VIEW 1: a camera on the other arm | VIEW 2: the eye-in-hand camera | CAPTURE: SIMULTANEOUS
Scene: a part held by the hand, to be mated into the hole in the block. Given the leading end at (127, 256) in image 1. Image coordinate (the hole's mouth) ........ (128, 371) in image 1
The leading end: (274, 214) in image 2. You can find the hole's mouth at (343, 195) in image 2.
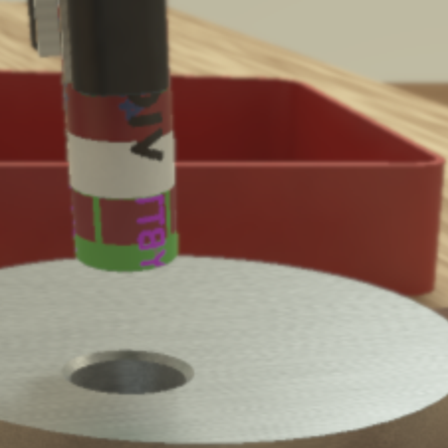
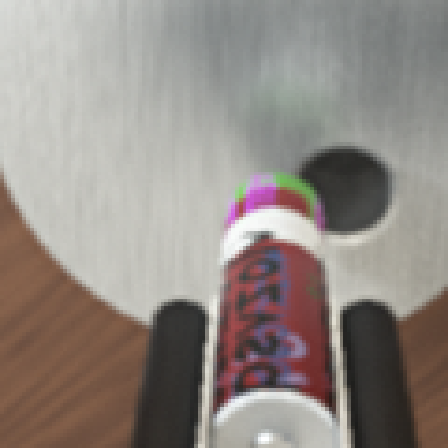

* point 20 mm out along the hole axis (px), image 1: (128, 233)
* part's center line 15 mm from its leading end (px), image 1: (121, 154)
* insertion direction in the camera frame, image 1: [-0.09, 0.92, 0.39]
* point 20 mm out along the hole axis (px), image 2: (343, 252)
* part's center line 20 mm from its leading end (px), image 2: (274, 288)
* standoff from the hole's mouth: 14 mm
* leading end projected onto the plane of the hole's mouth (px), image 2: (279, 178)
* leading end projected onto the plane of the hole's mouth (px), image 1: (127, 346)
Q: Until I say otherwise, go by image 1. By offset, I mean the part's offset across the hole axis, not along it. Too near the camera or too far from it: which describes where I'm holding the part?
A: Too far from it.
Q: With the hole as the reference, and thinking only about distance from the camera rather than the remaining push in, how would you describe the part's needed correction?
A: Closer to the camera
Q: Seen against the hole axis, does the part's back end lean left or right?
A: left
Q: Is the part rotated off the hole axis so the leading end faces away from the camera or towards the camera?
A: away
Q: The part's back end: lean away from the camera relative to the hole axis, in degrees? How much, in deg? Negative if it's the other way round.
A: -5
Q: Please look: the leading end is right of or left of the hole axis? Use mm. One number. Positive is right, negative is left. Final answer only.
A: 0
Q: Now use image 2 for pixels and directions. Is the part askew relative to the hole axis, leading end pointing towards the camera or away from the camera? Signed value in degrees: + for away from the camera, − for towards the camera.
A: -4
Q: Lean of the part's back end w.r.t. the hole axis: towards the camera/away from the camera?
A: away
